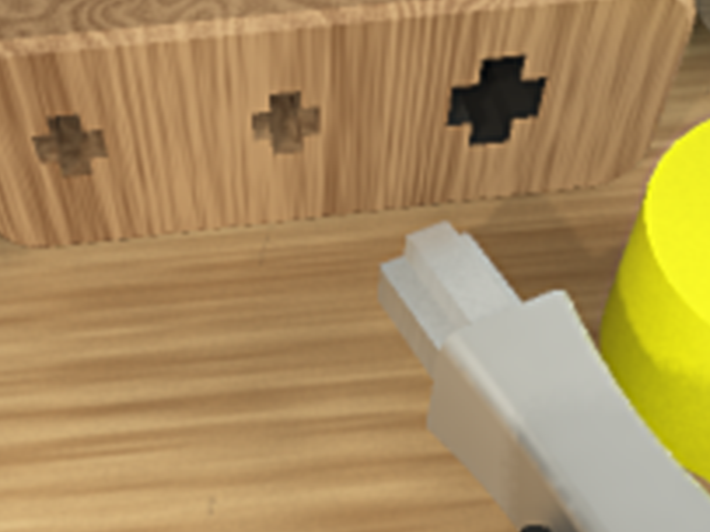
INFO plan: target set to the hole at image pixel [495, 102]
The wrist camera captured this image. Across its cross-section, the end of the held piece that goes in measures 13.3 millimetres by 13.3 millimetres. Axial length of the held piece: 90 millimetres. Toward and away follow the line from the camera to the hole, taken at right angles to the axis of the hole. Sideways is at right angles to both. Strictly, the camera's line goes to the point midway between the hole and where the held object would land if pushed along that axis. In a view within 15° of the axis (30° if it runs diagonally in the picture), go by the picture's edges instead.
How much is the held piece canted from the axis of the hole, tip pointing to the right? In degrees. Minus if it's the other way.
-16

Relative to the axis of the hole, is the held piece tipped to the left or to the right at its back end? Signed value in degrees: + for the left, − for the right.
-16
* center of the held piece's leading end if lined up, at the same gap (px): [541, 218]
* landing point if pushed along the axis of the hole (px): [386, 147]
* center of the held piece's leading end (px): [420, 264]
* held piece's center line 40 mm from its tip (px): [589, 494]

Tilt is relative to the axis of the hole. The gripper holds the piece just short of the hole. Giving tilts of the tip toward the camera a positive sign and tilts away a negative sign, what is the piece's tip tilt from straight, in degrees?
+9°
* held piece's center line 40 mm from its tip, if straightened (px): [493, 515]
